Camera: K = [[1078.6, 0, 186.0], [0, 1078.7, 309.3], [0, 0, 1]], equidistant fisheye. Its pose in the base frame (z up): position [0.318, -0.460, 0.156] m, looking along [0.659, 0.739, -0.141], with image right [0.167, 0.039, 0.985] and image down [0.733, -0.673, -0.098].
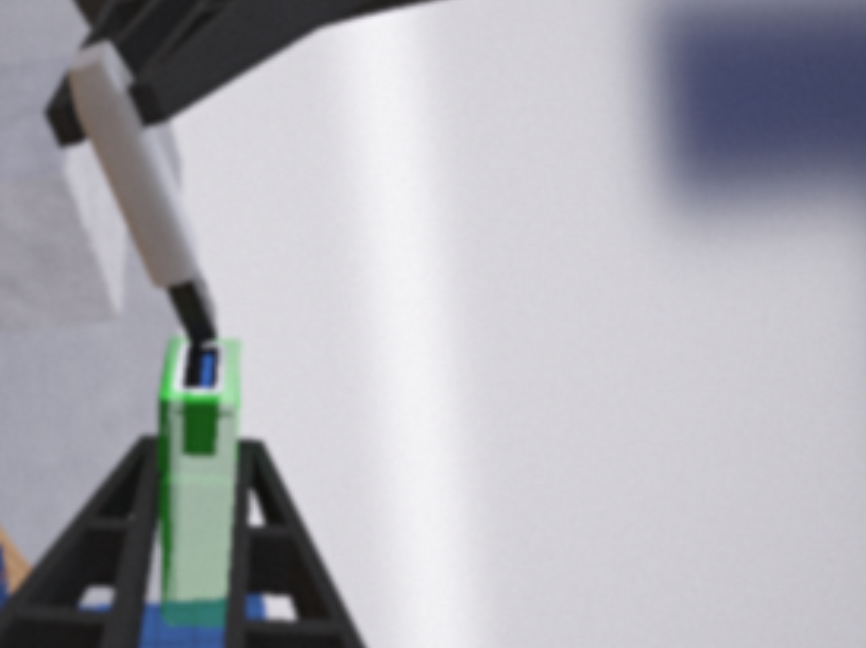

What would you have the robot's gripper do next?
Tilt the held flash drive's tail end 21° to the right, pivoting on its tip. Roll it 5° clockwise, as seen from its tail end. Shift the held flash drive 11 mm toward the viewer. Then slide it straight in.

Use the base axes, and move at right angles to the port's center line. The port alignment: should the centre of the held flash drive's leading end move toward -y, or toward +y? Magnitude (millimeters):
10 mm -y

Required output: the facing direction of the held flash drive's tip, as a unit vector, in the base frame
[0.95, -0.24, 0.21]

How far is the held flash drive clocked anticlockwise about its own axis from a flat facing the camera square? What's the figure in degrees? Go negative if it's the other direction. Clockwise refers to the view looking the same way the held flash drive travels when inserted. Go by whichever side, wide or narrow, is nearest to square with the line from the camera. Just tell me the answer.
-10

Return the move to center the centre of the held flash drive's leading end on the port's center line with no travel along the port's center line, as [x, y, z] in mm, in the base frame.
[-2.7, -10.5, 0.3]

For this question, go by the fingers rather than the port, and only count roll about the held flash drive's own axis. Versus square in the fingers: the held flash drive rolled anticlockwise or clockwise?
Anticlockwise

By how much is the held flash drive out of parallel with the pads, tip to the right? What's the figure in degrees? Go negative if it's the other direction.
0
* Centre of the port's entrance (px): [201, 367]
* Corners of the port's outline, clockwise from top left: [187, 345], [220, 346], [216, 390], [180, 388]
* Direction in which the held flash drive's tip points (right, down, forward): [0.36, 0.83, 0.42]
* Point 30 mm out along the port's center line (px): [202, 180]
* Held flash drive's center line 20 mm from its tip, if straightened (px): [204, 211]
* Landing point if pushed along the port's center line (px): [204, 332]
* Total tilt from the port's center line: 21°
